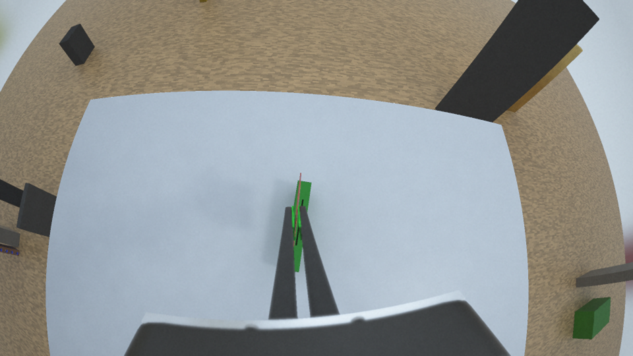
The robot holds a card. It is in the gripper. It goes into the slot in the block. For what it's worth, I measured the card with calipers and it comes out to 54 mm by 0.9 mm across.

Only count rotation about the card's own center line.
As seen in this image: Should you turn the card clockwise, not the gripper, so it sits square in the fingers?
no
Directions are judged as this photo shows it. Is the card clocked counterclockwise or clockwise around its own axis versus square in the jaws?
clockwise
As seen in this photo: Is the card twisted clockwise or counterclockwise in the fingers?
clockwise
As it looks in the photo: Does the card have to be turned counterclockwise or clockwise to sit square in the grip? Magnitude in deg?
10° counterclockwise
